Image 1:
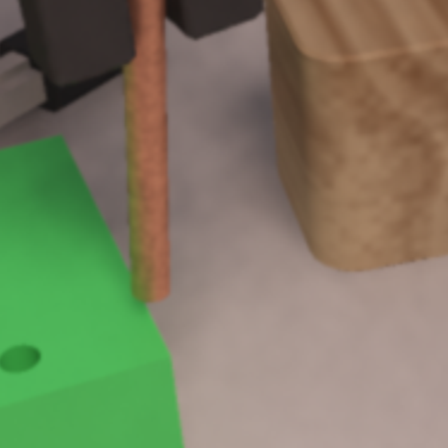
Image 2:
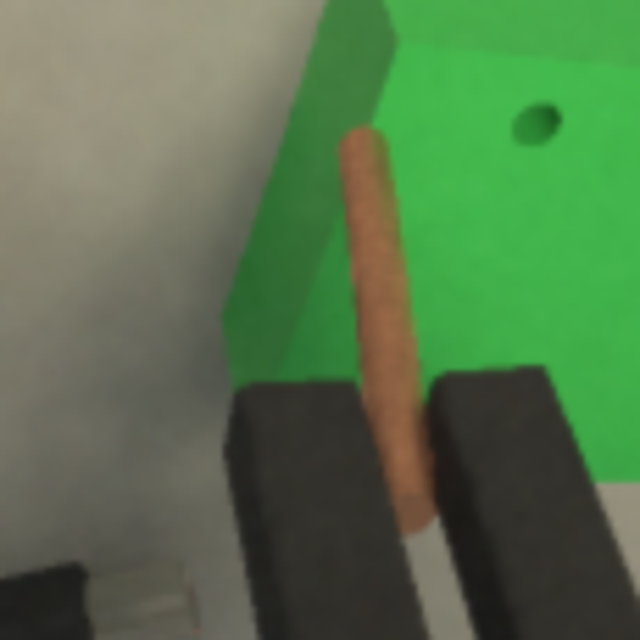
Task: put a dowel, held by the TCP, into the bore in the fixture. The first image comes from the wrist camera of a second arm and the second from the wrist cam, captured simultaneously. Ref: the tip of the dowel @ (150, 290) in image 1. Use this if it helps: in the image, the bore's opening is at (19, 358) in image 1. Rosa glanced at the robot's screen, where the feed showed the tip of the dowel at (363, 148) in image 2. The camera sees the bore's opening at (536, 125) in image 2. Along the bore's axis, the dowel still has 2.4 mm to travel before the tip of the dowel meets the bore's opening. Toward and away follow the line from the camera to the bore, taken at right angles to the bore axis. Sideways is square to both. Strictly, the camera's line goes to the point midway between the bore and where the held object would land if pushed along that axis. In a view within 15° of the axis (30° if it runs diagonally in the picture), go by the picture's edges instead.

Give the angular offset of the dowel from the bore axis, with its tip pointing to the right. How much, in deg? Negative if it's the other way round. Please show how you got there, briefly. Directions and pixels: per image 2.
Tip at (363, 148)
50 mm back along its center line: (402, 495)
If it were straight, that would be at (459, 494)
The difference has a component of 54.2 px to the left
At about 11.86 px/mm, that's 54.2 / 11.86 = 4.6 mm
Its rear end leans asin(4.6 / 50) = 5° that way, so its tip points to the right
Answer: 5
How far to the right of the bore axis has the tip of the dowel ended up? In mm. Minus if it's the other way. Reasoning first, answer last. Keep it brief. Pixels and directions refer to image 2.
Tip at (363, 148), bore at (536, 125)
Gap along the axis ≈ 2.4 mm
Pushed straight in, it lands at (359, 135)
Its miss has a component of 169.9 px to the left
Scale that way ≈ 9.2 px/mm
Offset = 169.9 / 9.2 = 18.5 mm
Answer: -18.5
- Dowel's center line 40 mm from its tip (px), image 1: (143, 35)
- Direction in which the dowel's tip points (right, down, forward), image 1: [-0.03, 0.84, 0.55]
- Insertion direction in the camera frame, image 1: [0.06, 0.81, 0.59]
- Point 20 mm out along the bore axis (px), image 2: (586, 240)
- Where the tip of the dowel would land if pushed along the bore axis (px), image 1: (152, 303)
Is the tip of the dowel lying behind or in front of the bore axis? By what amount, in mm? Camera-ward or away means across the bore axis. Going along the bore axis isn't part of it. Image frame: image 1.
Behind, 6.4 mm
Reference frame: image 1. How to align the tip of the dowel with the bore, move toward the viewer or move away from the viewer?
Toward
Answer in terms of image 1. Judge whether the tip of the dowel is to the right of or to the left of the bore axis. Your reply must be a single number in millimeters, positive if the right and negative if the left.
19.4
